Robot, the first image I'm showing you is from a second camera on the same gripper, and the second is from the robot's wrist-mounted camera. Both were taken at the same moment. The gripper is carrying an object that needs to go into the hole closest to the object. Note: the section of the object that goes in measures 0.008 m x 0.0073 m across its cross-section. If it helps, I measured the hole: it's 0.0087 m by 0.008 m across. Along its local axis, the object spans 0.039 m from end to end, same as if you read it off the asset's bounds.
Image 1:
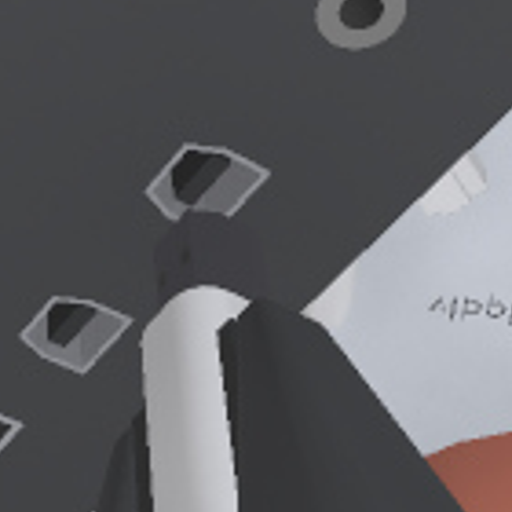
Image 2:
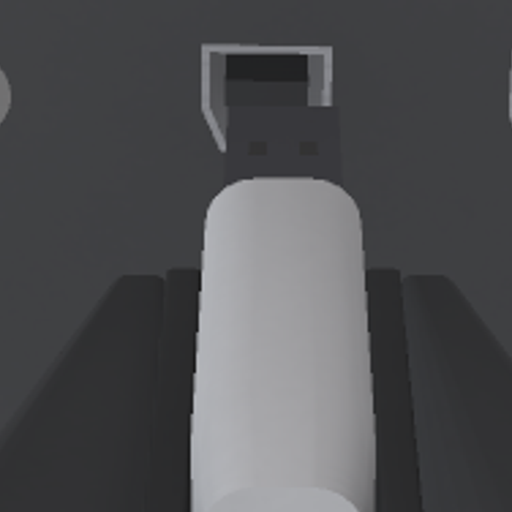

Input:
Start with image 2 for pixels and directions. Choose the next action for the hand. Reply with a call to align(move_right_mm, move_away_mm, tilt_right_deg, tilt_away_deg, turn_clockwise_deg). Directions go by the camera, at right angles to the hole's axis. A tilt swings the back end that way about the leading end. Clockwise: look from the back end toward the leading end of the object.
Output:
align(-1.3, 0.0, 0, -1, 1)
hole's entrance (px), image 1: (203, 186)
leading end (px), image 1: (201, 241)
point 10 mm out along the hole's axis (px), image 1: (213, 256)
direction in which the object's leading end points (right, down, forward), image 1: [-0.02, -0.69, 0.73]
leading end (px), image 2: (283, 148)
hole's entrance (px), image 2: (266, 99)
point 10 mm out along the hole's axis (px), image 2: (264, 173)
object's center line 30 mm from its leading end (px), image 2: (283, 441)
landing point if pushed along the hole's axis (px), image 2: (283, 99)
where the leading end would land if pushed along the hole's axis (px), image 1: (195, 195)
